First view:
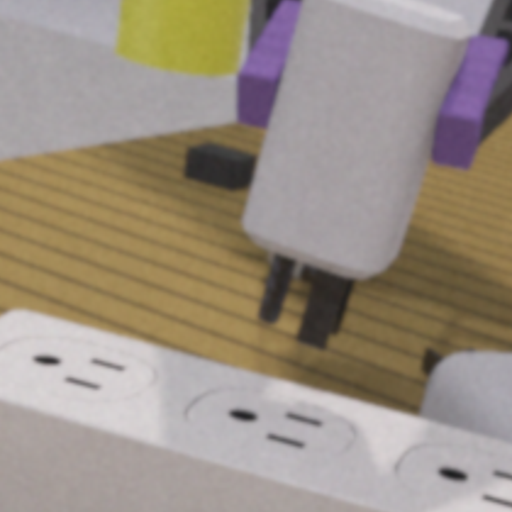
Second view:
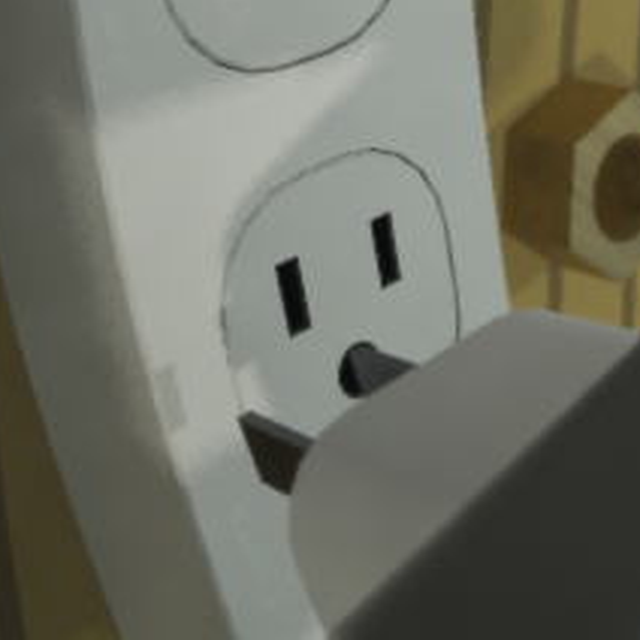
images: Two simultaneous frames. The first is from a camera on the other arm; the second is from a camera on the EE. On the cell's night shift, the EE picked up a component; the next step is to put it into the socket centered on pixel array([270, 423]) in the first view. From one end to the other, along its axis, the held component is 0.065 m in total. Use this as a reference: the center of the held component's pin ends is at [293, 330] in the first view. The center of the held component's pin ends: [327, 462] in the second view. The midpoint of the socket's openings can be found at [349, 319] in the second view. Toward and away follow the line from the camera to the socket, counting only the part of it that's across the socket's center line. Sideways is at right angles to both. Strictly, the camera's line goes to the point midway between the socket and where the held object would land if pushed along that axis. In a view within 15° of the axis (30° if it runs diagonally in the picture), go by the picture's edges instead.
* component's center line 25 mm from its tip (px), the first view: [329, 211]
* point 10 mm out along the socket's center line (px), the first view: [279, 376]
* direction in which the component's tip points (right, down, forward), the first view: [-0.27, 0.84, 0.47]
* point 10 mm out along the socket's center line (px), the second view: [417, 346]
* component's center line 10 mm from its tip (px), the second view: [398, 493]
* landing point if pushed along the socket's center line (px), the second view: [232, 411]
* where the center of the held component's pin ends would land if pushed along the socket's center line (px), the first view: [282, 393]

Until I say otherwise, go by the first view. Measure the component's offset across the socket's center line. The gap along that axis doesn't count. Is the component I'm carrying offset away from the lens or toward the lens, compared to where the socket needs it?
It's offset away from the lens.

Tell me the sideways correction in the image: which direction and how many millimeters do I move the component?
Left, 1.2 mm

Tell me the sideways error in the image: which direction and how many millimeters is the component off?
Right, 1.2 mm

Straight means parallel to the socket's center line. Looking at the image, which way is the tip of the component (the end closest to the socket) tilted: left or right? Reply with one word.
left

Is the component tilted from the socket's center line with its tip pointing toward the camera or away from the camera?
toward

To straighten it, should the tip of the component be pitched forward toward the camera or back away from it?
The tip should be pitched back away from the camera.

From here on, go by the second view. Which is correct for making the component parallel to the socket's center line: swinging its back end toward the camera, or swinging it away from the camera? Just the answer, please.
away
